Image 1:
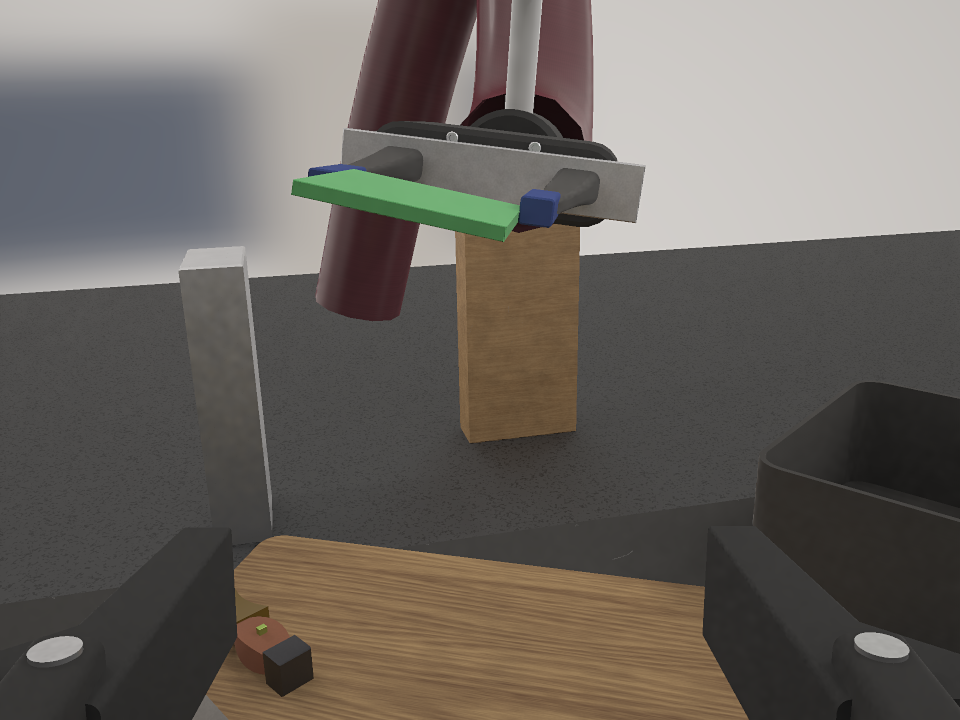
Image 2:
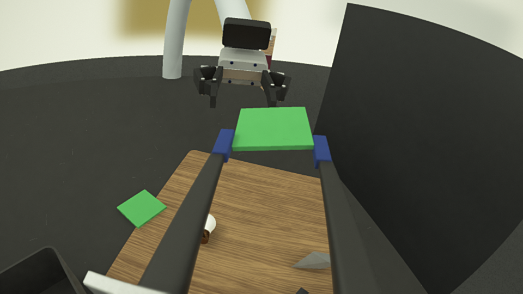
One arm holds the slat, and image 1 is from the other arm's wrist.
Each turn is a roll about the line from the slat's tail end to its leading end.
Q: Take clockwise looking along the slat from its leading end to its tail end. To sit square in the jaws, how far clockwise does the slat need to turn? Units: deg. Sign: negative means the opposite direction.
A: -5
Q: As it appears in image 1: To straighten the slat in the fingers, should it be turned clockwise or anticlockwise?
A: anticlockwise
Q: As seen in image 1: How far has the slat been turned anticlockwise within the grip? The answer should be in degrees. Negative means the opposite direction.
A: -5
